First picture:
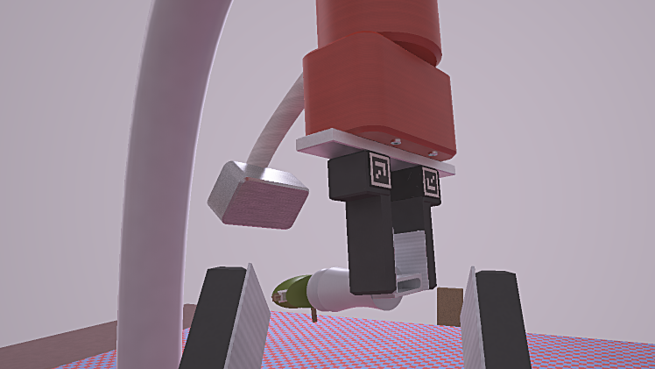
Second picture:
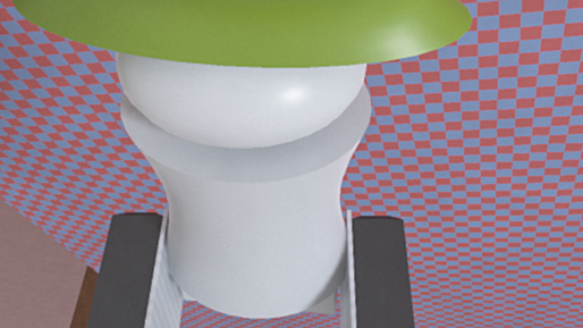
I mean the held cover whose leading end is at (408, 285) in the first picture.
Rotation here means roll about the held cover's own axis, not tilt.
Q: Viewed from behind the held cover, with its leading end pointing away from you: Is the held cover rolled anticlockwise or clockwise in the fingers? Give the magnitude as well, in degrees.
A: 4.8° clockwise
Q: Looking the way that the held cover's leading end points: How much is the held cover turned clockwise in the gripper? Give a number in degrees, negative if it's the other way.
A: 4.8
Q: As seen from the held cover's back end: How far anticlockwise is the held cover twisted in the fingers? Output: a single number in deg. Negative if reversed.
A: -4.8
